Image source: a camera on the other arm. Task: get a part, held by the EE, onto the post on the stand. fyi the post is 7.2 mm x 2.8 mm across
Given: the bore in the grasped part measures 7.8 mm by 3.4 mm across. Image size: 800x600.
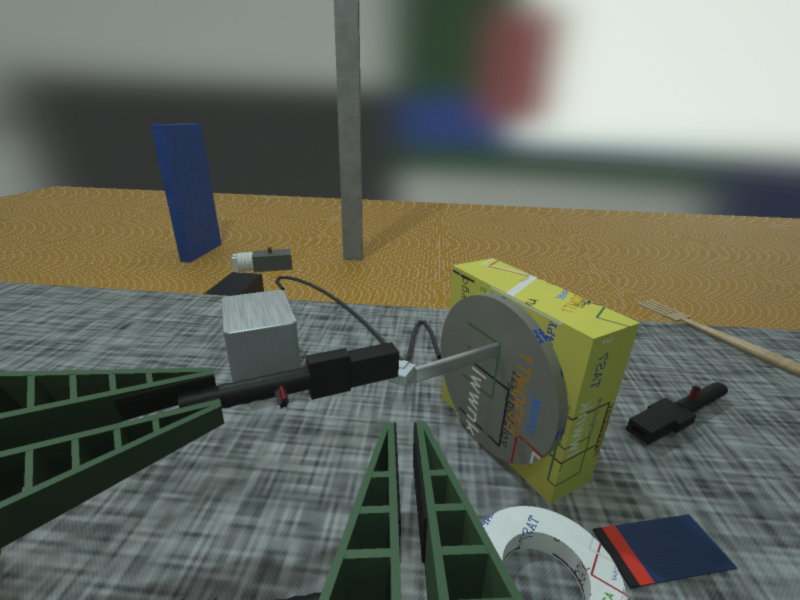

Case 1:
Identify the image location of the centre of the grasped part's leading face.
[395, 359]
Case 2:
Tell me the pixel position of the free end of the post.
[414, 375]
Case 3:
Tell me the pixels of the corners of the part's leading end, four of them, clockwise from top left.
[391, 341], [399, 351], [398, 377], [390, 366]
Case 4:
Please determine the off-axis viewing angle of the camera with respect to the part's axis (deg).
70°
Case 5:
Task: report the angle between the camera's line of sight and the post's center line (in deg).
64°
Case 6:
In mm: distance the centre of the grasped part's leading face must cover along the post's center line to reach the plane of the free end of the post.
2.1 mm
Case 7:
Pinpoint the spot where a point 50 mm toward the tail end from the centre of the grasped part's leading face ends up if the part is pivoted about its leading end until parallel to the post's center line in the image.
[277, 392]
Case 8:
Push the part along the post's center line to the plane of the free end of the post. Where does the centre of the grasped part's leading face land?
[399, 358]
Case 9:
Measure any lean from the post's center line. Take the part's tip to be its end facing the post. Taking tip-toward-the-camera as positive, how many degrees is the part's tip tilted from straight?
4 degrees
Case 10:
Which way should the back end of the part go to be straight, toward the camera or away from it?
Toward the camera, by 4°.
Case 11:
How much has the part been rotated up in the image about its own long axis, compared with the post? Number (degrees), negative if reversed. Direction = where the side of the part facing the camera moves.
-1
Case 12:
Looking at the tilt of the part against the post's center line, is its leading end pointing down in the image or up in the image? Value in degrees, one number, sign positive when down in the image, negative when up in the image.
4
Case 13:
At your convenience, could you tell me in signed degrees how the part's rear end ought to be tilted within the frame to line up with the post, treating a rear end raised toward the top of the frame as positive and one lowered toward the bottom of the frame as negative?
-4°
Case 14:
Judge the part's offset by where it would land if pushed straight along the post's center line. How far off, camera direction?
9.7 mm too far from the camera.
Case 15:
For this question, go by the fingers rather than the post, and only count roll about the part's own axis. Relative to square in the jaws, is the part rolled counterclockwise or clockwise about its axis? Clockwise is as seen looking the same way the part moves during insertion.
Counterclockwise
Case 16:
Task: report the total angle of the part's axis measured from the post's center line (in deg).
5°
